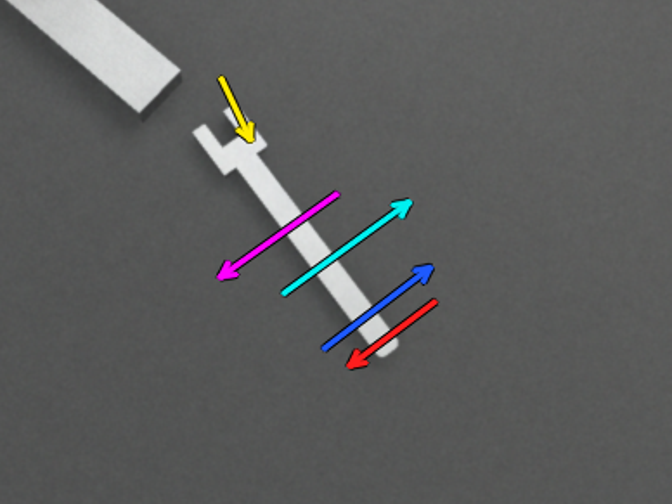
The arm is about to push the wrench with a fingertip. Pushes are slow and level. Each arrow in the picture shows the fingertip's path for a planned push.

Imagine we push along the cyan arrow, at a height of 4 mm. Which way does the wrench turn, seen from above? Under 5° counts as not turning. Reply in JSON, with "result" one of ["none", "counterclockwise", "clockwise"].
{"result": "counterclockwise"}

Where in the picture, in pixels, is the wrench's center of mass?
(290, 221)

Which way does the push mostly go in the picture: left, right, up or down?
right

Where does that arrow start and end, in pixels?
From (284, 293) to (408, 202)
